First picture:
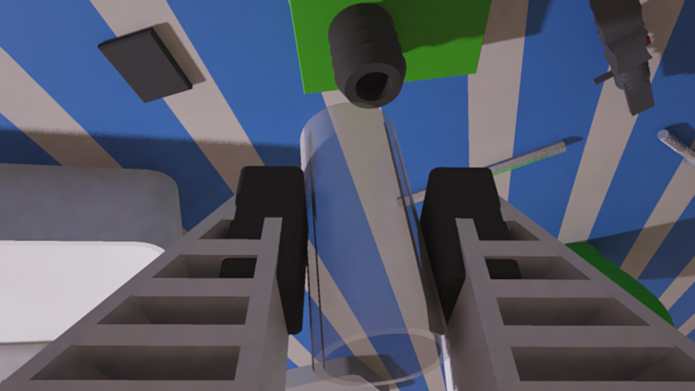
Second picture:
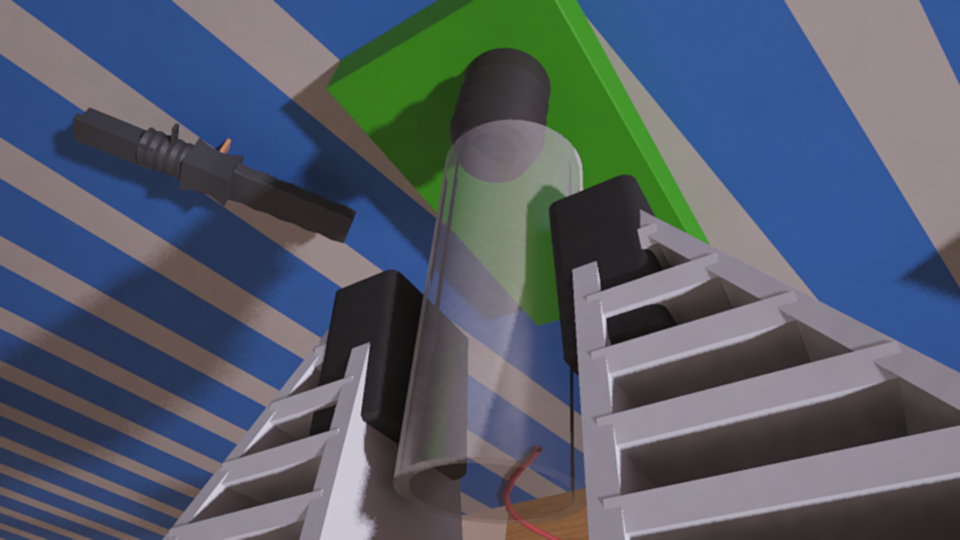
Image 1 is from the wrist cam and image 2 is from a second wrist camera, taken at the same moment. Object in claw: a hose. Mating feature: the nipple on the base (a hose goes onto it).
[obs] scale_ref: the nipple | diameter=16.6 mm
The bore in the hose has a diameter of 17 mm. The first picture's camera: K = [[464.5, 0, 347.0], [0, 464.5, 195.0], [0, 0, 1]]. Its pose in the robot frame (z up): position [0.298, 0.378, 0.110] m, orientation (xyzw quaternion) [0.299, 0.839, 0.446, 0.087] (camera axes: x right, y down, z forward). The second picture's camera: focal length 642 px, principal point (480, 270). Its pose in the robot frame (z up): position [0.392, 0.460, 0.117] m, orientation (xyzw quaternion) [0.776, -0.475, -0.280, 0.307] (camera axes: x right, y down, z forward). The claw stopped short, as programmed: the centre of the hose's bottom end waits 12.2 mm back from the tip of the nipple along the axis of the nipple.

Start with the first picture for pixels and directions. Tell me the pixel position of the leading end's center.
(348, 140)

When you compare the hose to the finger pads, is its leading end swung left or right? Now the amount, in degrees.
5.8 degrees left

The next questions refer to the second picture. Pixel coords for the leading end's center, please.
(513, 172)

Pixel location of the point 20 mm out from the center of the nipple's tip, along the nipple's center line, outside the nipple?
(475, 237)

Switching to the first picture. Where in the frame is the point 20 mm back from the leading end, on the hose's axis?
(359, 213)

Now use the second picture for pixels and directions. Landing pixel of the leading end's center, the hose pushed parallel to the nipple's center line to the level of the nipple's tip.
(521, 123)

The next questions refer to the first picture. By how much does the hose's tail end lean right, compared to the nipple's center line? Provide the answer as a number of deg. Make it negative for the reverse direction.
-0.2

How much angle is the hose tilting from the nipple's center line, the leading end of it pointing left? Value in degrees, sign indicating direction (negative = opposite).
-0.2

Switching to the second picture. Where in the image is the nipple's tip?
(493, 153)

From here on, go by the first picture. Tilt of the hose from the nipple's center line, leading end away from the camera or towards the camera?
away

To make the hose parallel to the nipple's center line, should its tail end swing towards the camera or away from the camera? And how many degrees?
5.3 degrees away

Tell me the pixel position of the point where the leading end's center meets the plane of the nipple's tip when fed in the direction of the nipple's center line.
(341, 100)

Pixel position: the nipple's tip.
(373, 87)

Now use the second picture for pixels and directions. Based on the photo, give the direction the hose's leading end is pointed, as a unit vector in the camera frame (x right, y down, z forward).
[0.08, -0.79, 0.61]

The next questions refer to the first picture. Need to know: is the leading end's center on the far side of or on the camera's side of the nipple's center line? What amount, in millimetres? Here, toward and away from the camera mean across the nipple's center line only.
2.0 mm to the far side

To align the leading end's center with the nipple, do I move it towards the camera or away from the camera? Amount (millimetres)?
2.0 mm towards
